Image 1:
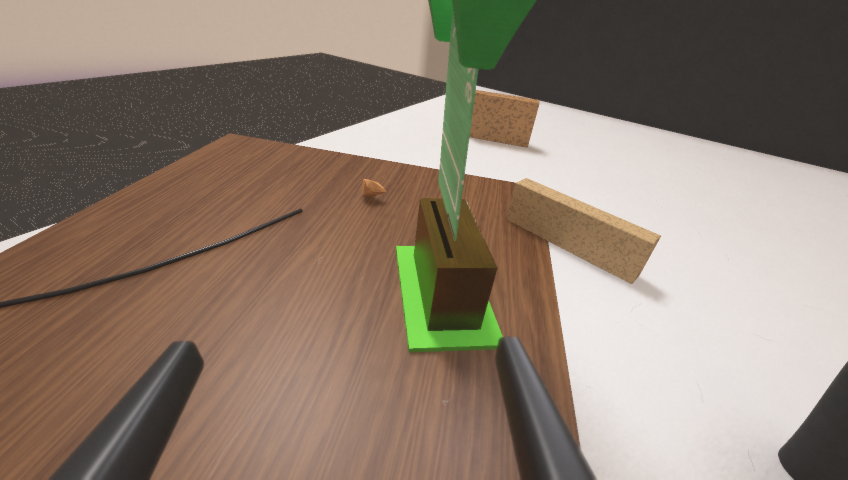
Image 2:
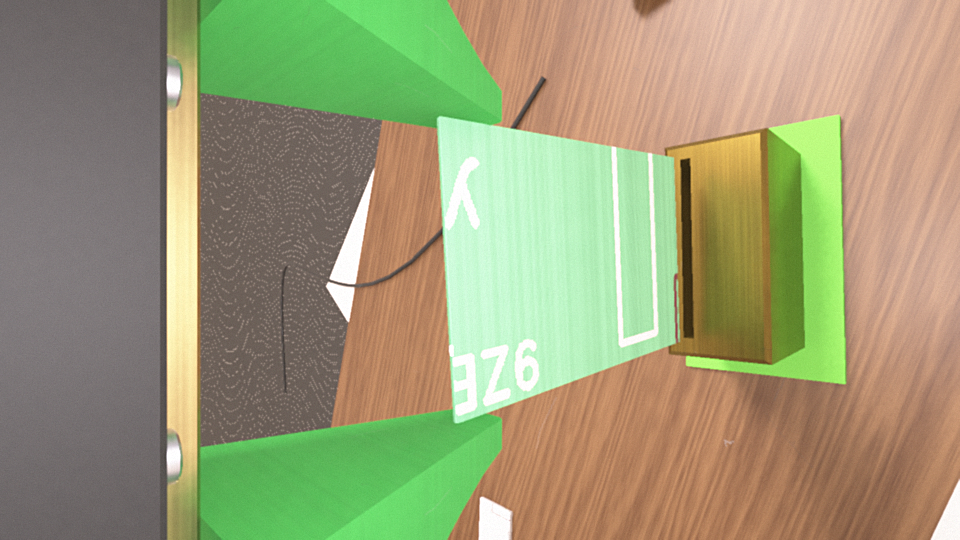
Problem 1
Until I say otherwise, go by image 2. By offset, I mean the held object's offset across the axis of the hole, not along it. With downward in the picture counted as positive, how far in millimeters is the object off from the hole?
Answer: +1.0 mm

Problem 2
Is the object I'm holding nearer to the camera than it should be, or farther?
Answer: It's nearer than it should be.

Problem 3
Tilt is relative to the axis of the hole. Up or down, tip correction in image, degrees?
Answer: Down 4.5°

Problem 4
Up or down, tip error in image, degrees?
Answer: Up 4.5°

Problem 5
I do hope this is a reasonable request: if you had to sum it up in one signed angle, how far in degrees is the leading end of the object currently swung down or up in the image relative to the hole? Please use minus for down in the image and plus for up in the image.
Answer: +4.5°

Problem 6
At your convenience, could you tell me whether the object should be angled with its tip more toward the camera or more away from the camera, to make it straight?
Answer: Away

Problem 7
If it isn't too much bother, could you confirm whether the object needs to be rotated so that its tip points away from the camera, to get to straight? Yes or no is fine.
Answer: Yes

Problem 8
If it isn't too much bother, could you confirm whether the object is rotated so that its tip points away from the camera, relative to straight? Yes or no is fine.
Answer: No
